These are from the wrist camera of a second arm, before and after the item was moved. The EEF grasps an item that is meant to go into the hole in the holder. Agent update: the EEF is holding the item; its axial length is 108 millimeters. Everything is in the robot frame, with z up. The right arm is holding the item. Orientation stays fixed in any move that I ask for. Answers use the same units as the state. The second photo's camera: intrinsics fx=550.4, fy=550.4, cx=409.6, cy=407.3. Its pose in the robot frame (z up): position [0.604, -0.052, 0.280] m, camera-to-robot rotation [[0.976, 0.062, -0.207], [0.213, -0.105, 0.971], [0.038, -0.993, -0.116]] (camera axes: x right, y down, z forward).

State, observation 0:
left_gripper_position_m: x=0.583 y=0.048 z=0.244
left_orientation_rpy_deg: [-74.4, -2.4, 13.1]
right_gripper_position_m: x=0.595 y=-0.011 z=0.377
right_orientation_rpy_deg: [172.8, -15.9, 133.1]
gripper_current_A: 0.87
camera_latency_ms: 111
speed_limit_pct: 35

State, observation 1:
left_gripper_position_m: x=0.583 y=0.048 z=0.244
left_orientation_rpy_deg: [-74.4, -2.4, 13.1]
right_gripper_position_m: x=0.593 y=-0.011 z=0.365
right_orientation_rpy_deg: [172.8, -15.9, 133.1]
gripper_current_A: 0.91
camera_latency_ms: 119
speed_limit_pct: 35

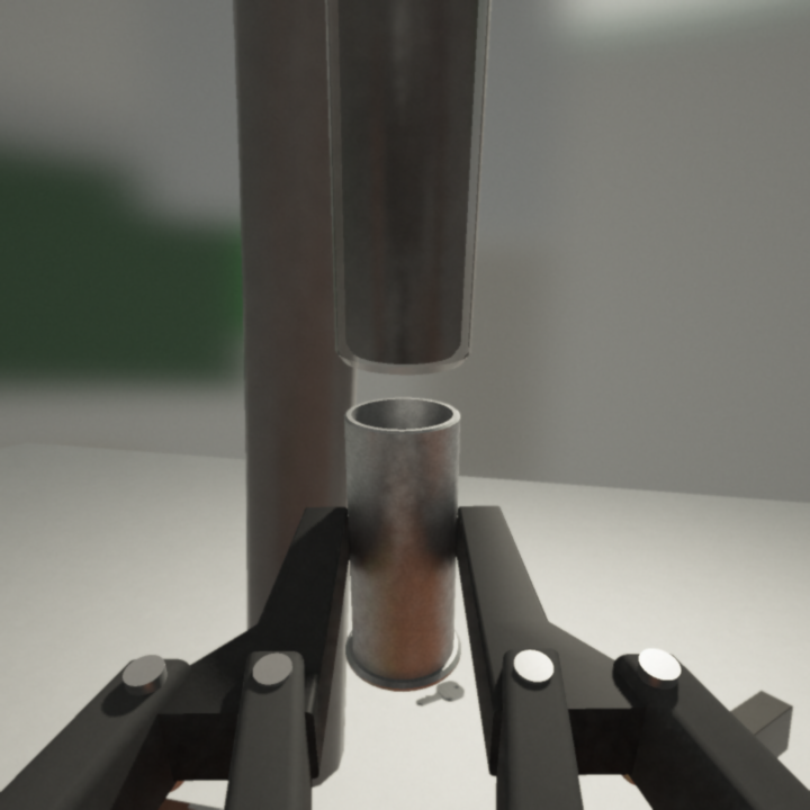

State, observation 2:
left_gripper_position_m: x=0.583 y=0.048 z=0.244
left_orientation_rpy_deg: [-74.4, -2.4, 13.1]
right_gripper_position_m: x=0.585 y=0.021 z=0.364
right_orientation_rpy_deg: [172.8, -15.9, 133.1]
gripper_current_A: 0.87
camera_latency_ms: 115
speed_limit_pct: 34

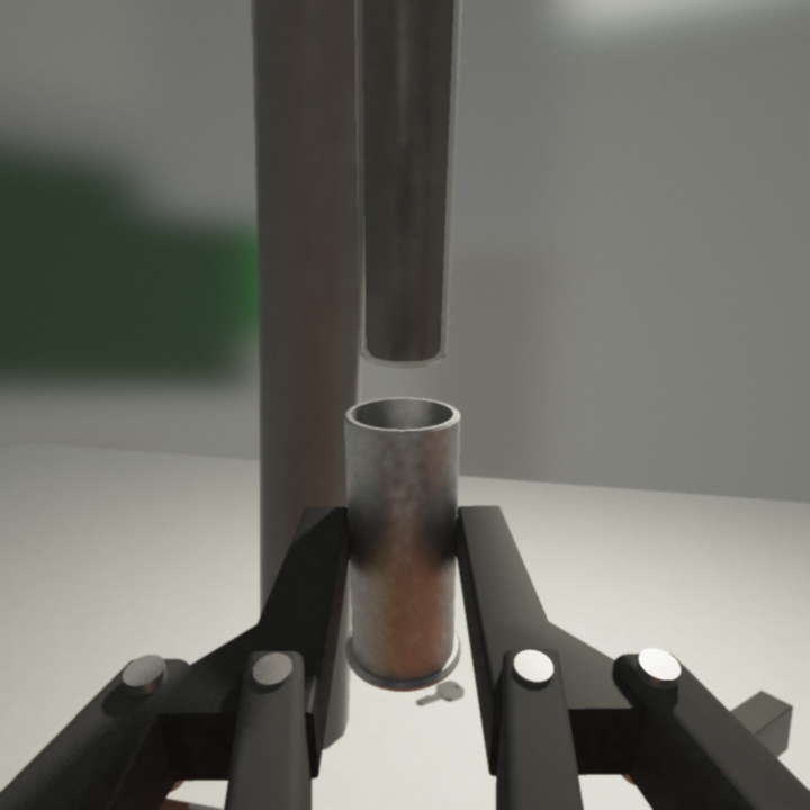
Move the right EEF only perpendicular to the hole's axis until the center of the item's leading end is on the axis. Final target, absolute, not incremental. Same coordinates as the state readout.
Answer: x=0.584 y=0.023 z=0.364

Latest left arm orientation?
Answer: [-74.4, -2.4, 13.1]

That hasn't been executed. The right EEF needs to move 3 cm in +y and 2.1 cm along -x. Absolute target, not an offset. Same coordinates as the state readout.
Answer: x=0.564 y=0.051 z=0.364
